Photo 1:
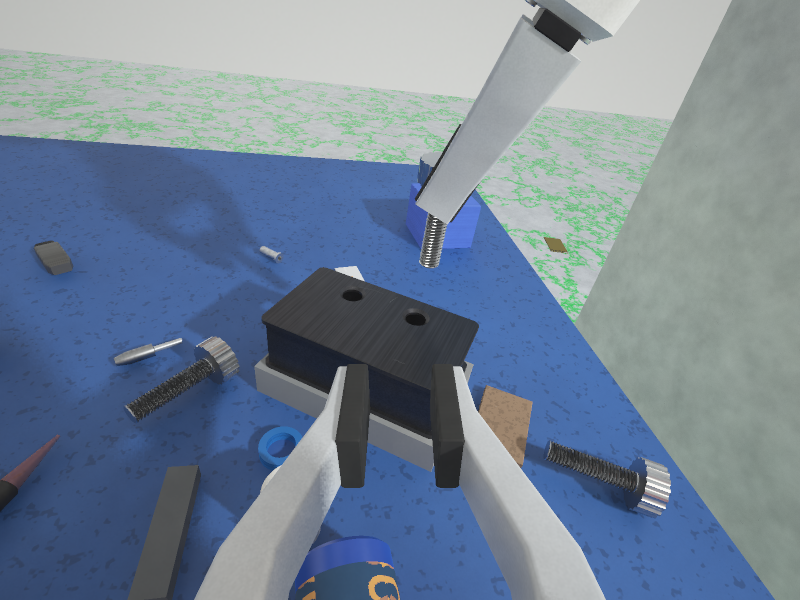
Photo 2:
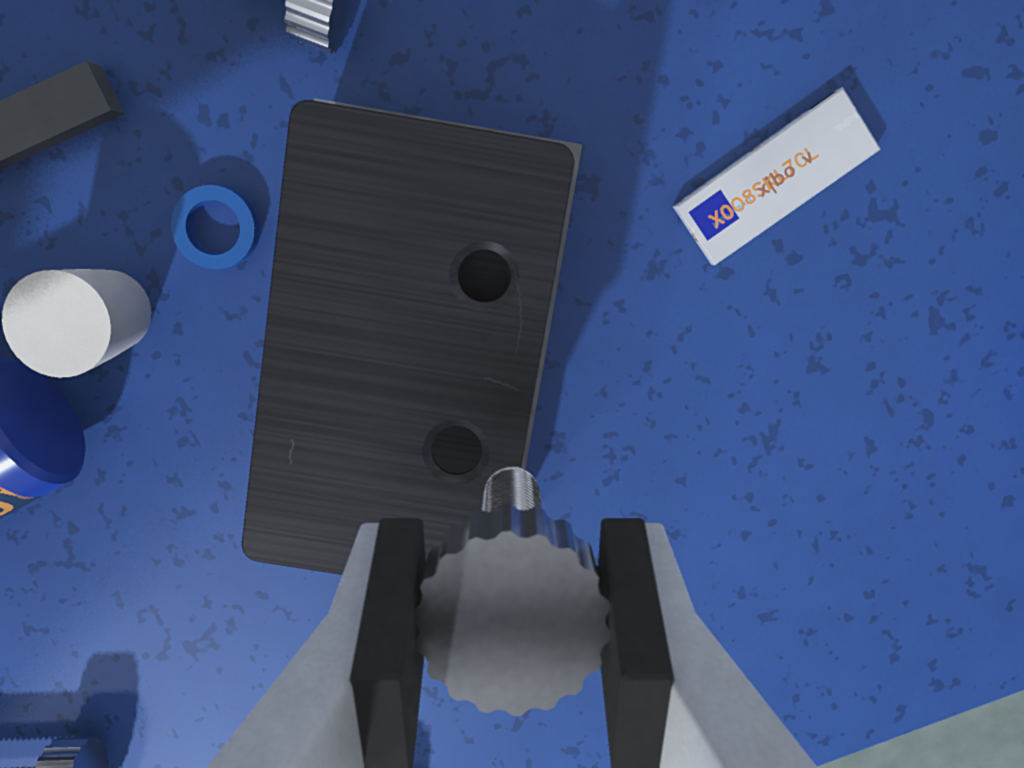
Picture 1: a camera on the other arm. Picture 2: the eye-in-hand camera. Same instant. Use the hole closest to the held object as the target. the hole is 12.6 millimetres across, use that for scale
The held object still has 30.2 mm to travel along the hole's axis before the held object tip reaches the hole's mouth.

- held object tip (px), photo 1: [428, 263]
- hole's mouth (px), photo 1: [415, 316]
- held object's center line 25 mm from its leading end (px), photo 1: [436, 225]
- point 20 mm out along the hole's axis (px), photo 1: [421, 290]
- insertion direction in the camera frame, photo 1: [-0.12, 0.80, 0.59]
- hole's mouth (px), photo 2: [456, 452]
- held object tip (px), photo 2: [511, 492]
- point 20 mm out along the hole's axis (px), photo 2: [450, 476]
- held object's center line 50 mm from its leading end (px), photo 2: [511, 594]
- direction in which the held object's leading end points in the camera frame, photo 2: [0.00, -0.20, 0.98]
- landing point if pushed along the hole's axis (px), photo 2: [511, 453]
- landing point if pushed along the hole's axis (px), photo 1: [421, 304]
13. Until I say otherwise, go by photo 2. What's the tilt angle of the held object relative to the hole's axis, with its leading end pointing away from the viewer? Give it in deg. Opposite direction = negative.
0
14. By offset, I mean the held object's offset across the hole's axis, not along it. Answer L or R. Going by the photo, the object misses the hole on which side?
R
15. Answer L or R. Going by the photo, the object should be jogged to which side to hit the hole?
L
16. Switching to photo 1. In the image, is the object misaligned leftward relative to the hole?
No
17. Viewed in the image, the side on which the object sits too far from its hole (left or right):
Right
